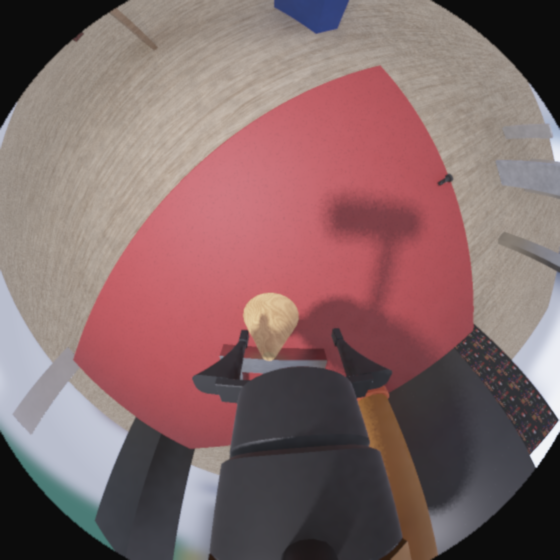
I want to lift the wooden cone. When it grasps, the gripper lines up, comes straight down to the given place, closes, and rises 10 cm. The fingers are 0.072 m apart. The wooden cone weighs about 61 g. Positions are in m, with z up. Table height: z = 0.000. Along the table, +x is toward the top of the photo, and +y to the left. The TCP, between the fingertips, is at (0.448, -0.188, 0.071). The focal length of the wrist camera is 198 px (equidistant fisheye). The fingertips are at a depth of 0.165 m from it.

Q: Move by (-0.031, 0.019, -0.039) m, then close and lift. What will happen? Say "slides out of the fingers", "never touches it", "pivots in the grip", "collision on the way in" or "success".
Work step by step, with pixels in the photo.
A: Open fingertips: (238, 333) and (303, 333)
Their height above the table: 0.032 m
Way in: clear.
The fingers overlap it by 0.036 m from their tips.
Width at the pads: 0.041 m
Once gripped, the pads press on it about 25° from head-on.
Weight: about 61 g
Center of mass: (270, 327), 0.001 m horizontally from the middle of where it's gripped
The pads can hold that.
Answer: success

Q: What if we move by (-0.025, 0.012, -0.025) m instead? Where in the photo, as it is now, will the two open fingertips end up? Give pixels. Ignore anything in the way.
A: (242, 337) and (311, 336)

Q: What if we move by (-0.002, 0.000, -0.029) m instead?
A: (252, 317) and (324, 316)

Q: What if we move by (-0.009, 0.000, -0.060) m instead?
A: (256, 307) and (318, 306)

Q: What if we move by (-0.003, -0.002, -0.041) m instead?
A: (256, 311) and (324, 310)

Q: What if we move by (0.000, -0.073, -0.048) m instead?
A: (322, 305) and (380, 303)

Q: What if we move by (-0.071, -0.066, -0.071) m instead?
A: (308, 341) and (358, 338)

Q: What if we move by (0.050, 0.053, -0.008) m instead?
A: (184, 276) and (270, 276)

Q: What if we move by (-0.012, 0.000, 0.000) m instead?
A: (250, 343) and (329, 342)
